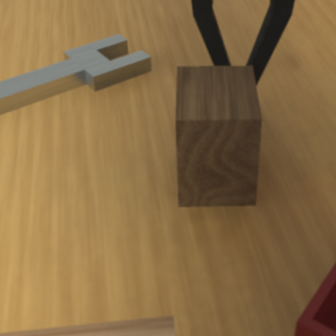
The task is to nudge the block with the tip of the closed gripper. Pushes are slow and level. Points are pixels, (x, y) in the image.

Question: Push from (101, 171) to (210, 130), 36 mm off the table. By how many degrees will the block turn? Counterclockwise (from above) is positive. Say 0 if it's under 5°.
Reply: 14
